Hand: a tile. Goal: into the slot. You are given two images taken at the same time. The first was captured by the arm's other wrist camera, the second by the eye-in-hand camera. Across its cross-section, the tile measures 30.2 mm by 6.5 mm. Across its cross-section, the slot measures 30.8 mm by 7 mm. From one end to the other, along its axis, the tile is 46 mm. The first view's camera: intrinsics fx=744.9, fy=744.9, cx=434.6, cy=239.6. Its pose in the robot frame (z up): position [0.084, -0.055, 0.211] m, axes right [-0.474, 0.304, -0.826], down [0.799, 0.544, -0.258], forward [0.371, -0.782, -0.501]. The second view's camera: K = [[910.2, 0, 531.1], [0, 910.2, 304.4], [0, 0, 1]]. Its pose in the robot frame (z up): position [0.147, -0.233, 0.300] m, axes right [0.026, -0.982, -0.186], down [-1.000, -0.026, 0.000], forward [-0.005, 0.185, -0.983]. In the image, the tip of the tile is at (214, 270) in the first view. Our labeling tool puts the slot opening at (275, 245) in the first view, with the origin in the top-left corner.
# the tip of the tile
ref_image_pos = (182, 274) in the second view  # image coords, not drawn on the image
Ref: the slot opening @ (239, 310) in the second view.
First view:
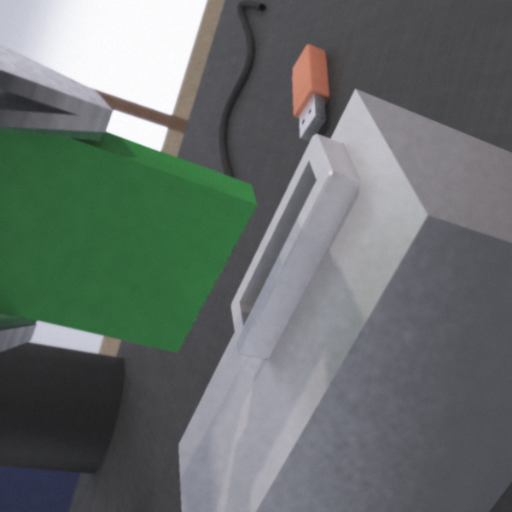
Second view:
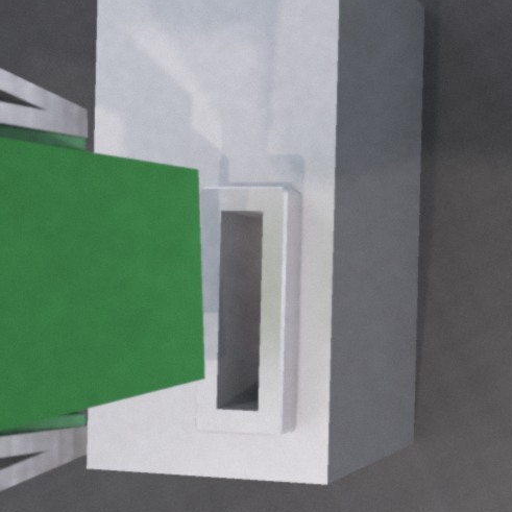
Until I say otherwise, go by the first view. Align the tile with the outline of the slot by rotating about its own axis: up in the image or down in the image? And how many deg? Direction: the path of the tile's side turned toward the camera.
down, 1°
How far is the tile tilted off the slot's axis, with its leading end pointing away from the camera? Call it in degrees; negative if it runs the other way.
2
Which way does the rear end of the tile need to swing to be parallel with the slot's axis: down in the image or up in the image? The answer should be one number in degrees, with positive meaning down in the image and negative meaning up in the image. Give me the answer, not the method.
3
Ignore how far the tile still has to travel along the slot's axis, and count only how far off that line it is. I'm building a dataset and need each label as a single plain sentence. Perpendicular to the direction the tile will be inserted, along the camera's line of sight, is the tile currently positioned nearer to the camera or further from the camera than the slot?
It is positioned nearer to the camera.
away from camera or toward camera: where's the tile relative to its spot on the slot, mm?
toward camera, 1.0 mm
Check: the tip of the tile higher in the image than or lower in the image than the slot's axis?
lower
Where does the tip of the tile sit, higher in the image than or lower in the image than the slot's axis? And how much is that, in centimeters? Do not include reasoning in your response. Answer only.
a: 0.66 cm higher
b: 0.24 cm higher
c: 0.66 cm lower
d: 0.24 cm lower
c
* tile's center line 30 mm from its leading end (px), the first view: (12, 210)
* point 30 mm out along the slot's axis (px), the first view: (89, 194)
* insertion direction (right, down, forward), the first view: [0.83, 0.26, 0.50]
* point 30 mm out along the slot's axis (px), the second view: (116, 312)
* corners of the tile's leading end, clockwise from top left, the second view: (158, 170), (199, 169), (205, 378), (165, 377)
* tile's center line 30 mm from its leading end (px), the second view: (32, 281)
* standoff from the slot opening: 0.90 cm
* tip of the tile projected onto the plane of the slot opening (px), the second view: (215, 276)
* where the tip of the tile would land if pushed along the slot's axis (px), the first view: (266, 283)
